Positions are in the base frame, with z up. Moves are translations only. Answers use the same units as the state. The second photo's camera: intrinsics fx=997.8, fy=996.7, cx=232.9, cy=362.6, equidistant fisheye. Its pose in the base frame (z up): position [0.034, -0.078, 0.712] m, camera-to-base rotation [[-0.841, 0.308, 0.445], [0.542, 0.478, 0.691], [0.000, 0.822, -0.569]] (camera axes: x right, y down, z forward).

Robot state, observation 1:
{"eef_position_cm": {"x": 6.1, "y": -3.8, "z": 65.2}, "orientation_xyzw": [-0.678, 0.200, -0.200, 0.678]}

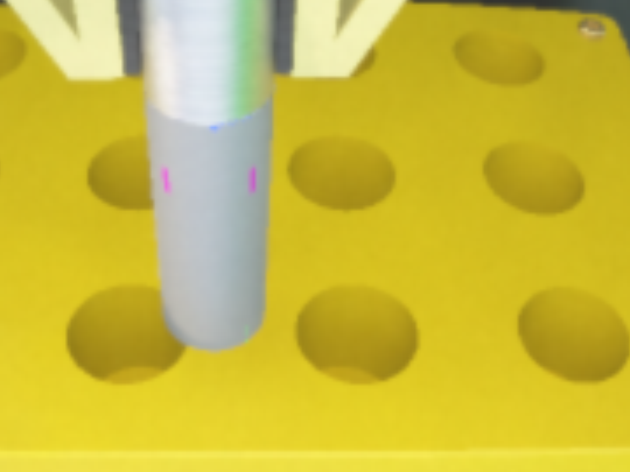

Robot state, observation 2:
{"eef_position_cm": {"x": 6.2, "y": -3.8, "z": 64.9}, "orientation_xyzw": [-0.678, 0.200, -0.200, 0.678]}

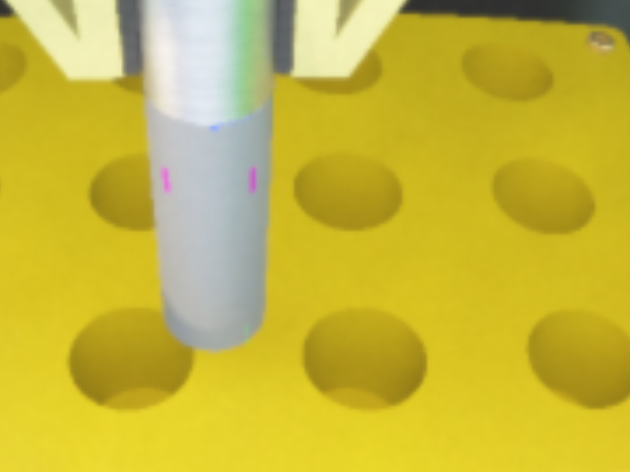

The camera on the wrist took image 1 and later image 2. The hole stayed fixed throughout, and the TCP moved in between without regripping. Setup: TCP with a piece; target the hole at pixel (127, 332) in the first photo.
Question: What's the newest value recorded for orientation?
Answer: [-0.678, 0.200, -0.200, 0.678]
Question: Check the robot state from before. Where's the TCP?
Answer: {"x": 6.2, "y": -3.8, "z": 64.9}
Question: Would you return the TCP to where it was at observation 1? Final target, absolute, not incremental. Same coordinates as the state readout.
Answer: {"x": 6.1, "y": -3.8, "z": 65.2}
